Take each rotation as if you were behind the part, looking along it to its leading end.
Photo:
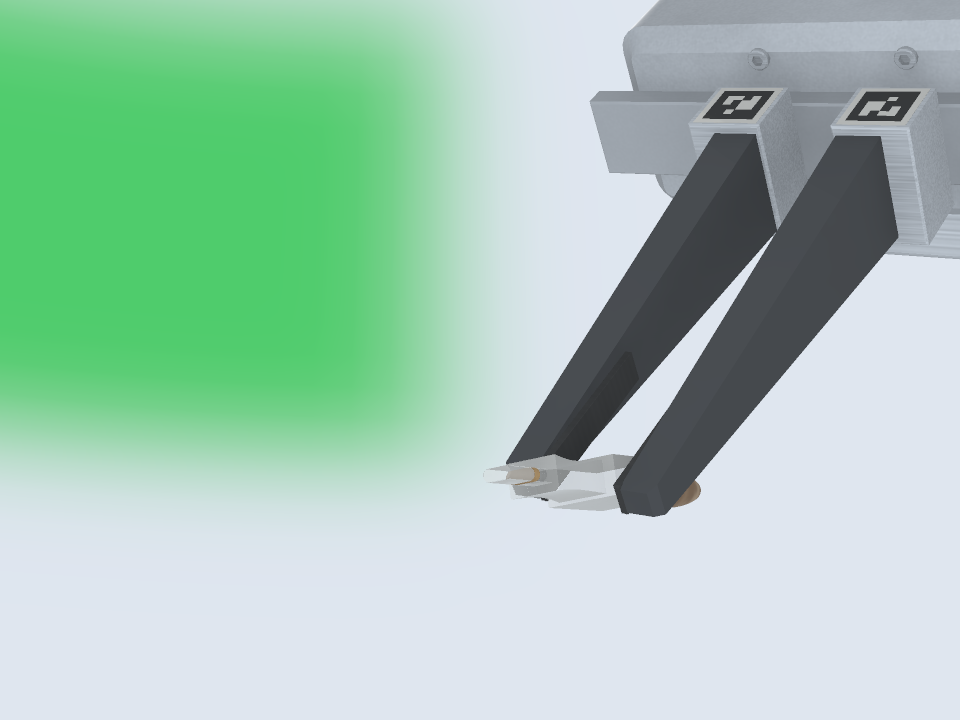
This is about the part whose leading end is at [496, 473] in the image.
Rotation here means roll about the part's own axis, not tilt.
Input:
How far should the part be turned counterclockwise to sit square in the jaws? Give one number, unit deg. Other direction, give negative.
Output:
17.4
